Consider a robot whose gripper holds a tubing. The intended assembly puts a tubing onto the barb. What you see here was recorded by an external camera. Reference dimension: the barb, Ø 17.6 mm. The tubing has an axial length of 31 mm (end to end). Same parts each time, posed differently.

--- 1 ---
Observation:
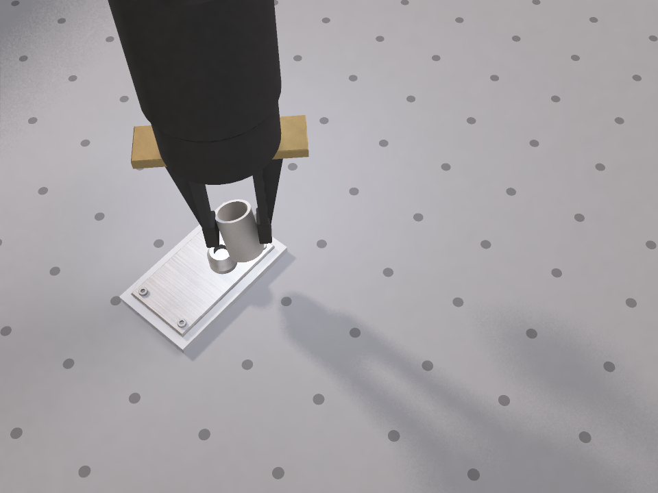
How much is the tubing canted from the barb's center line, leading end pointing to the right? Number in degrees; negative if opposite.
6
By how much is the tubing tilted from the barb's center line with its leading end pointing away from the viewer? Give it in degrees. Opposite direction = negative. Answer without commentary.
-19
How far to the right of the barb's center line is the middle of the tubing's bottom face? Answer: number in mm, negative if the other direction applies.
15.3
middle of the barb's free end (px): [220, 250]
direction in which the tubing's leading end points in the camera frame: [0.20, 0.74, 0.64]

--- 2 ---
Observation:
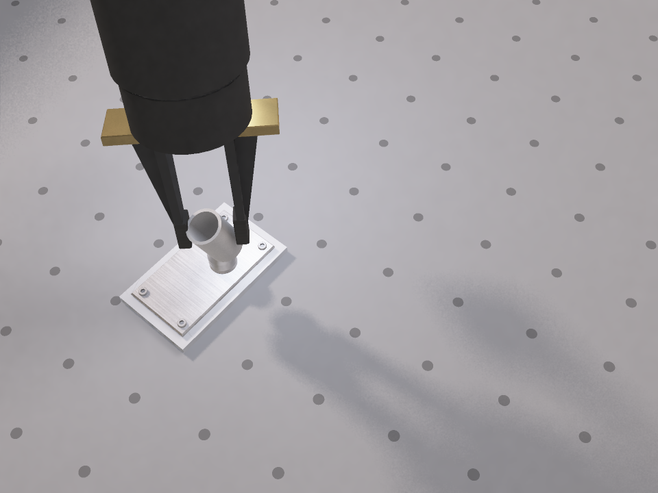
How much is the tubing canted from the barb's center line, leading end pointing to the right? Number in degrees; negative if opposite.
19
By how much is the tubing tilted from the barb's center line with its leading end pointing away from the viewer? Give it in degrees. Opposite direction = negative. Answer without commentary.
7
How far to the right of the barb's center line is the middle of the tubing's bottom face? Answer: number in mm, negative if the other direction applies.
4.0
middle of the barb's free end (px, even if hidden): [220, 250]
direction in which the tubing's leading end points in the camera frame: [0.29, 0.33, 0.90]

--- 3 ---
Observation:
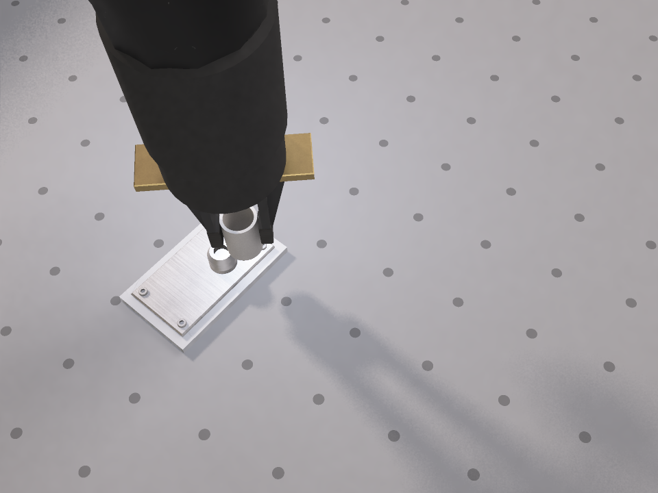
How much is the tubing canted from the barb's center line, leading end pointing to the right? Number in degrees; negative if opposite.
2
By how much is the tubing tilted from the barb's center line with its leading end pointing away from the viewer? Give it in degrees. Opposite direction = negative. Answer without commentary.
1
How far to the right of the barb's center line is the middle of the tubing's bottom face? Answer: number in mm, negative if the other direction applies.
15.2
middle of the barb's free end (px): [220, 250]
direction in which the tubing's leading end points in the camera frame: [0.04, 0.51, 0.86]

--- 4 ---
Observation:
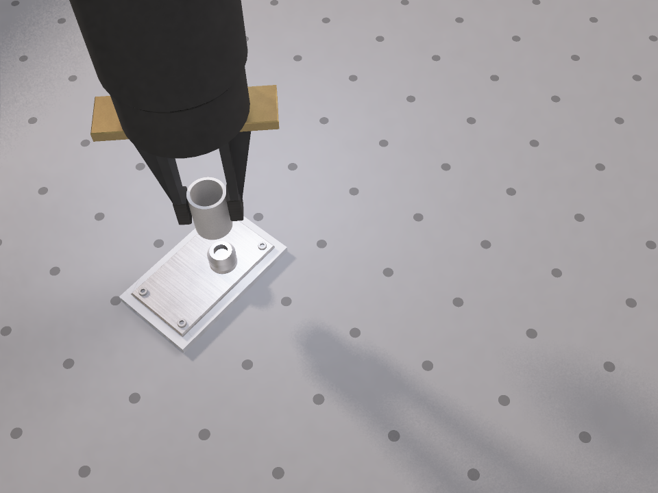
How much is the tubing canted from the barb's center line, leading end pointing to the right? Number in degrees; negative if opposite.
0
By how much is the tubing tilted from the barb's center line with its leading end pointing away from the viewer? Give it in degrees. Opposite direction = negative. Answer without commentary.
0
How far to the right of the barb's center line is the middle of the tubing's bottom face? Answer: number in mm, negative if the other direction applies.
0.0
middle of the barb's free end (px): [220, 250]
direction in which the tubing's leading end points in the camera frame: [0.01, 0.54, 0.84]

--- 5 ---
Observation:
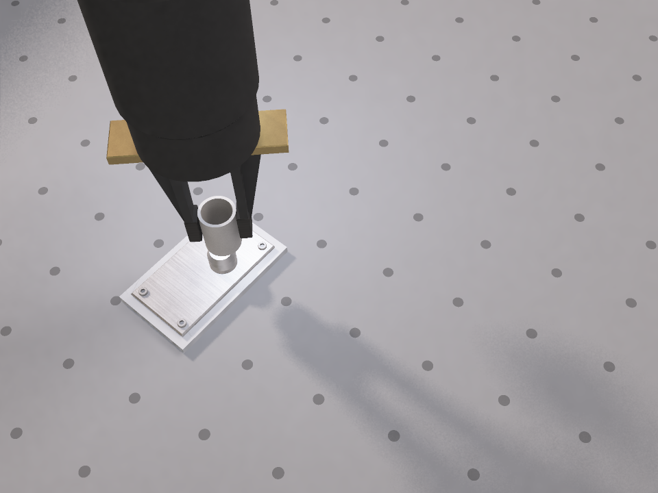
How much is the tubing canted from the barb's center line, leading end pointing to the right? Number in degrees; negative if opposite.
0
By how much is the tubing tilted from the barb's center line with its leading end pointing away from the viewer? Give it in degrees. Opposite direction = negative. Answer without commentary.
0
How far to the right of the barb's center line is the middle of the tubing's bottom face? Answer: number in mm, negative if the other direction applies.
3.1
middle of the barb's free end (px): [220, 250]
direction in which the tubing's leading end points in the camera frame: [0.01, 0.54, 0.84]

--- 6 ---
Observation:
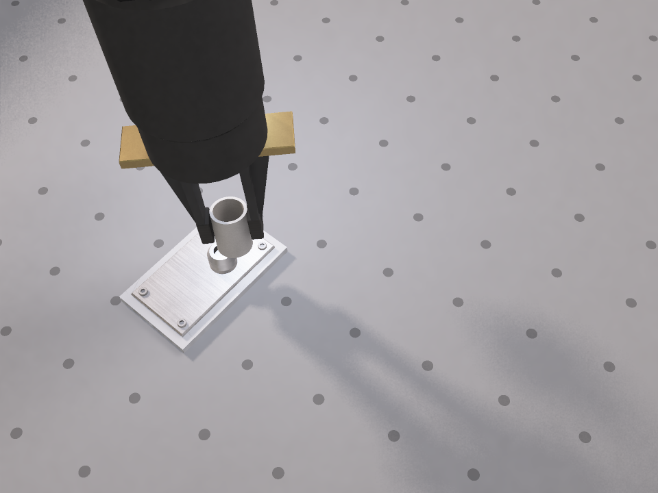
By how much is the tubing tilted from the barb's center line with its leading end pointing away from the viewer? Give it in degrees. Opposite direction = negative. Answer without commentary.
-8
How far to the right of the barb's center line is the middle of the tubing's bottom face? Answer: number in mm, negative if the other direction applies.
9.3
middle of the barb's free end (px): [220, 250]
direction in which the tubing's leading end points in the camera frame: [0.04, 0.64, 0.76]

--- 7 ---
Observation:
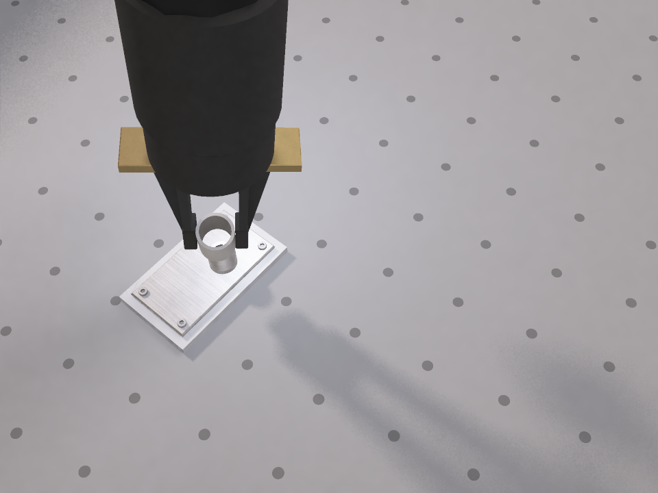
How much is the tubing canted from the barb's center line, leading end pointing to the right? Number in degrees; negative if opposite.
-1
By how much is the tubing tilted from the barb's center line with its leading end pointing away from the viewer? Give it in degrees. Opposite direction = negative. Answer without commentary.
21
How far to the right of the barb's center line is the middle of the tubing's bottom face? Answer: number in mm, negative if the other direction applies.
-0.8
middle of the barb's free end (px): [220, 250]
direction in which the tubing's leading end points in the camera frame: [-0.10, 0.22, 0.97]

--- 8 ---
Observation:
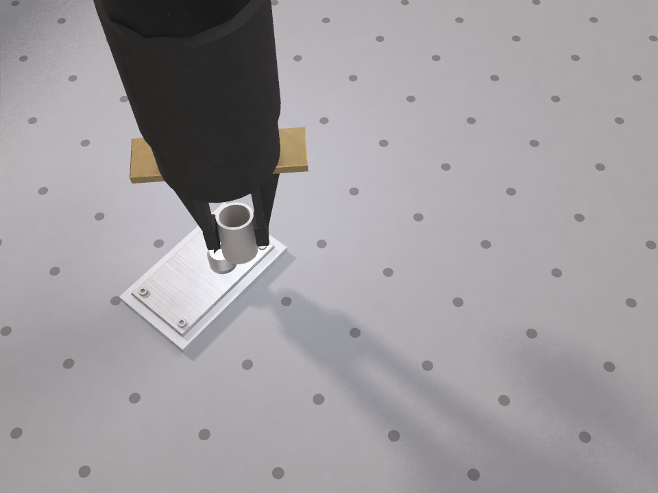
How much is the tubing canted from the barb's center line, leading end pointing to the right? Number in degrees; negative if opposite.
-2
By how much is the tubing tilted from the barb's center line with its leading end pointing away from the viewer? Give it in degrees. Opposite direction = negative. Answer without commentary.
-8
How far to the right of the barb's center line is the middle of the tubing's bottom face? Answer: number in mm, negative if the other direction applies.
11.5
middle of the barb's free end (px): [220, 250]
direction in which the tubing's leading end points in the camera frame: [0.02, 0.66, 0.75]
